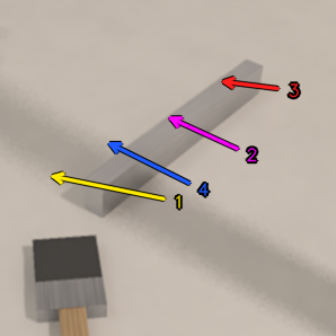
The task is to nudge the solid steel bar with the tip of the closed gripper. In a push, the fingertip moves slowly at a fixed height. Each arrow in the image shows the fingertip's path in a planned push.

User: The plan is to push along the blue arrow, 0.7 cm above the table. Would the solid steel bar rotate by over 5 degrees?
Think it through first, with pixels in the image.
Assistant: The push goes from (189, 183) to (110, 143).
In the image, it goes mostly left.
The center of mass is at (181, 130). Projected to the push's height, it's at (180, 139).
The push's line passes below the center of mass.
Pushing left, below the center of mass, turns it clockwise.
Answer: Yes
